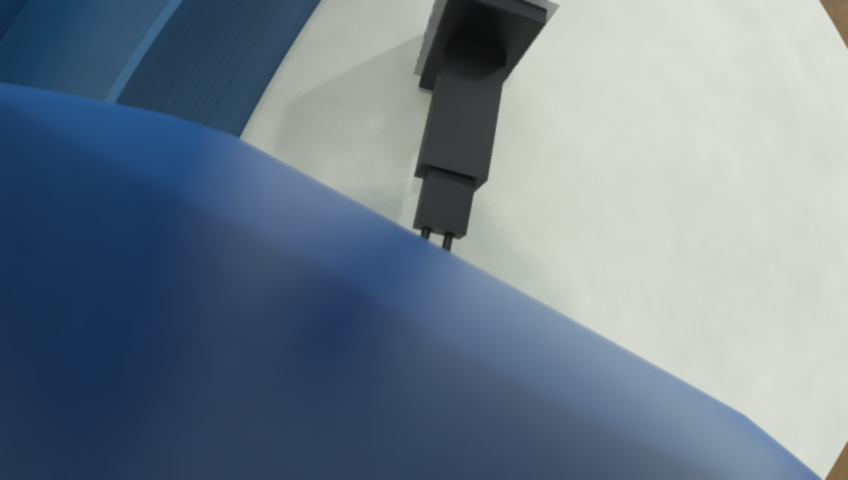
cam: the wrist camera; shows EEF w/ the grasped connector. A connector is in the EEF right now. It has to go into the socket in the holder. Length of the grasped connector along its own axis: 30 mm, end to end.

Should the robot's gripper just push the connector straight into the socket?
Yes. It's lined up and straight, so slide it straight in.
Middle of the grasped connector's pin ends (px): (437, 232)
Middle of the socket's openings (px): (438, 231)
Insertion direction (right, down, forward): [0.20, -0.96, 0.18]
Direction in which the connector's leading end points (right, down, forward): [0.20, -0.96, 0.18]
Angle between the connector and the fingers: 70.9°

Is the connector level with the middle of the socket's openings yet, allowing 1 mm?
Yes
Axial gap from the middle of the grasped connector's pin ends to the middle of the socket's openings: 0.02 cm
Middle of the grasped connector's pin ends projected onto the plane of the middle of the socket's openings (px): (437, 231)
